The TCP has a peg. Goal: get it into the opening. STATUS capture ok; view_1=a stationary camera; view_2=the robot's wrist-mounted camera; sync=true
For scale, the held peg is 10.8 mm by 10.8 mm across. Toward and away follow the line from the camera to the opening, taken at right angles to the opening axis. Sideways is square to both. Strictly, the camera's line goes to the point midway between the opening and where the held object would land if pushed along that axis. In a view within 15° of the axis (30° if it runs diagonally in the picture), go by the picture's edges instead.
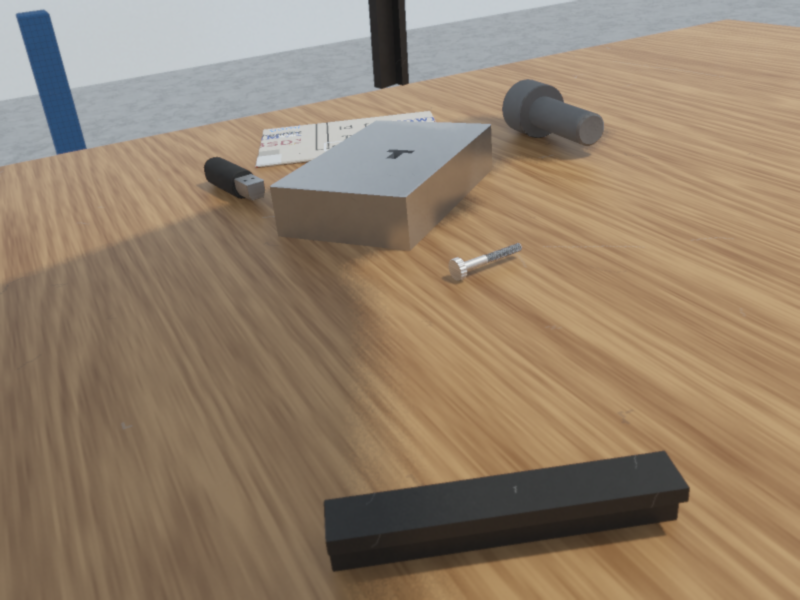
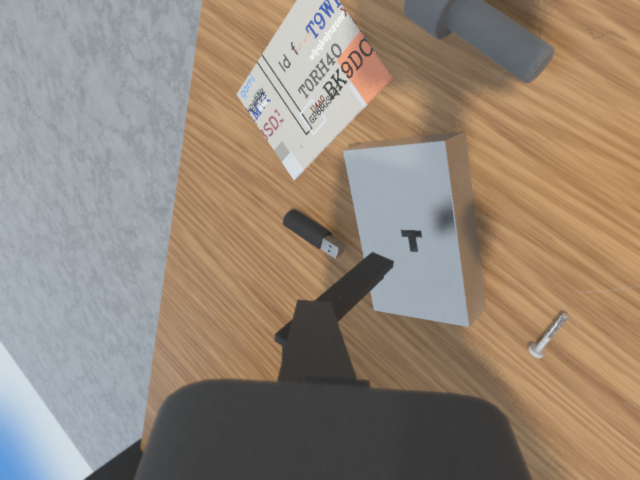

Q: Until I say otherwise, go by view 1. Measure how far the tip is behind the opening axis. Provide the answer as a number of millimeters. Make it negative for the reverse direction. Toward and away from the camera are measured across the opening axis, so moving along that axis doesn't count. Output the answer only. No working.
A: -1.2
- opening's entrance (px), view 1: [396, 154]
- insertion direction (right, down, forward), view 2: [0.64, -0.36, 0.68]
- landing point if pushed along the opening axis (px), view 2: [413, 243]
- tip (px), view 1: [388, 85]
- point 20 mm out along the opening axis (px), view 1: [391, 102]
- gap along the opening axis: 27.0 mm

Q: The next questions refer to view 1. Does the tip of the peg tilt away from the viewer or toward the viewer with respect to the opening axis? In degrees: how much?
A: away, 4 deg

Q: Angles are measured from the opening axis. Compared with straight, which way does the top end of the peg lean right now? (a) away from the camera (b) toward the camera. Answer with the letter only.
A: b
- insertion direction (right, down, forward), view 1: [0.09, 0.88, 0.46]
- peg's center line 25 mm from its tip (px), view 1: [384, 15]
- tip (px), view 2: [381, 266]
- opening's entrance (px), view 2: [412, 241]
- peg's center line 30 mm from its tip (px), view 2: [344, 300]
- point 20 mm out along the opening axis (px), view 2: [389, 257]
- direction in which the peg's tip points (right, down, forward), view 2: [0.58, -0.41, 0.71]

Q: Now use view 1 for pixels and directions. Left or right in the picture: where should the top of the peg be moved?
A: Left

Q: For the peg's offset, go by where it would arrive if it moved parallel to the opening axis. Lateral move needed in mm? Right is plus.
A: 0.6 mm

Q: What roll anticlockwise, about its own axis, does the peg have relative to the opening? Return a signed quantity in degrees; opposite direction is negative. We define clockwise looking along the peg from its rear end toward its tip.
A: -22
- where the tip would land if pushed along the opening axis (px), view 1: [395, 155]
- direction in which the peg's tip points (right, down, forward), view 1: [0.06, 0.85, 0.52]

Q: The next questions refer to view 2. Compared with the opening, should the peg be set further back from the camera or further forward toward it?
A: Further forward

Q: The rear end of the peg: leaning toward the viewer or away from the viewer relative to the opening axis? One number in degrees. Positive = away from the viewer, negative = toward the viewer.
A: -1

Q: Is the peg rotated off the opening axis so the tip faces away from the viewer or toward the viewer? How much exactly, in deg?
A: away, 1 deg
